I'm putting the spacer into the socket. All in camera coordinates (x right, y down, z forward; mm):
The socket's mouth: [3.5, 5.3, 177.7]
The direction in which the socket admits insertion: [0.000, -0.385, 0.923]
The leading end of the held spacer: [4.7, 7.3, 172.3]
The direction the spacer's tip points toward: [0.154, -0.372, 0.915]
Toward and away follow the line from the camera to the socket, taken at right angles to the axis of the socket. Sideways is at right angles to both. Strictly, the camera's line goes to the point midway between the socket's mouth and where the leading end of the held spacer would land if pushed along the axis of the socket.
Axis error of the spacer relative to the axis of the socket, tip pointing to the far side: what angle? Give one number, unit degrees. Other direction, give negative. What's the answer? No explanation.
1

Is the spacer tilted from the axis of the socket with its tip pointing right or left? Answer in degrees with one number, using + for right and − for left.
9

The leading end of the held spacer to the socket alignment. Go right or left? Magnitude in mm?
1 mm left
